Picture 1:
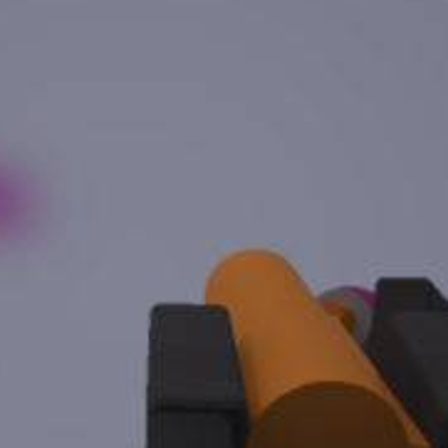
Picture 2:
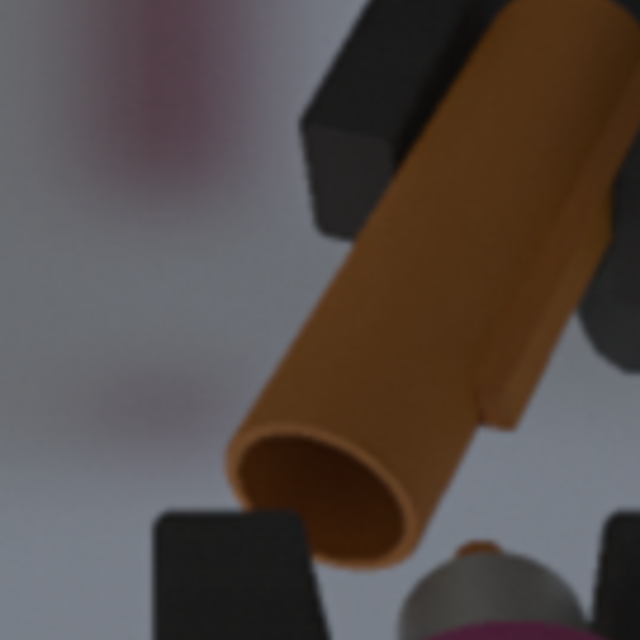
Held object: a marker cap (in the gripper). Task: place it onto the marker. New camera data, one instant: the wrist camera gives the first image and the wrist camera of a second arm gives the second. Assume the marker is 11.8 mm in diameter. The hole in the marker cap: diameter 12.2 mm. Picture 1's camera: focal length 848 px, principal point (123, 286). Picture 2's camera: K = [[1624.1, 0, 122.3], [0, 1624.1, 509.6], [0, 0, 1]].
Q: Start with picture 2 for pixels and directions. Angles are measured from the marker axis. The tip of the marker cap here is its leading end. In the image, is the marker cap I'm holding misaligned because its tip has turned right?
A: No
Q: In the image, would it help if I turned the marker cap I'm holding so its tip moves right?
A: Yes
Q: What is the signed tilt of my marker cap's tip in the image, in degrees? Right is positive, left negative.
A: -23°
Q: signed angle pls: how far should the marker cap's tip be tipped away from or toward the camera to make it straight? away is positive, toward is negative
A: -24°
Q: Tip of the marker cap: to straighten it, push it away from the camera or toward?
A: Toward
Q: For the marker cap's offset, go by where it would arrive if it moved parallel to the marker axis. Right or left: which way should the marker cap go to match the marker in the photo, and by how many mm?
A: Right, 10.0 mm
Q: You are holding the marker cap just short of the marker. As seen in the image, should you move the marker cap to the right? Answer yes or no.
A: Yes
